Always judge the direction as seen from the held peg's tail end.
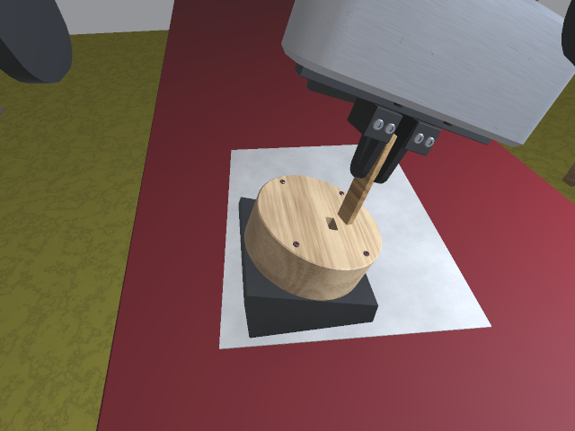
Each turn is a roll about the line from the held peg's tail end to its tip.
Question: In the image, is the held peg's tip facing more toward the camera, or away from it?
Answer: away
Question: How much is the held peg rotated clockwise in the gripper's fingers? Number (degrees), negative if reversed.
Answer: -20
